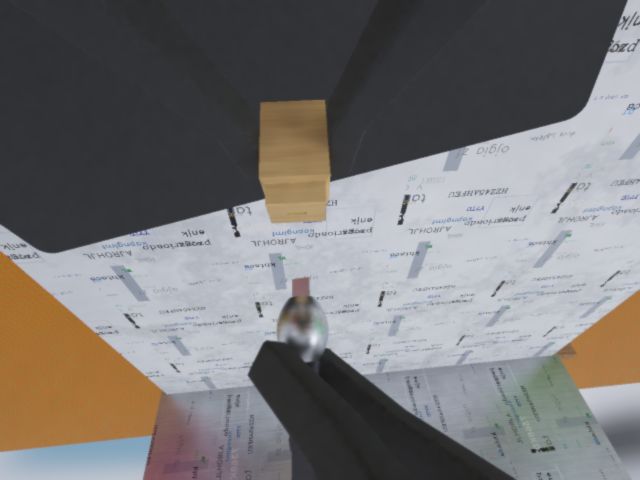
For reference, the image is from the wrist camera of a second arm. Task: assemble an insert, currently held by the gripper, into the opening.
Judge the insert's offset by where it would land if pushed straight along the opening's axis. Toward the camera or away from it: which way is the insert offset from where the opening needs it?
Away
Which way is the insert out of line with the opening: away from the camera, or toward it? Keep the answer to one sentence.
It is out of line away from the camera.
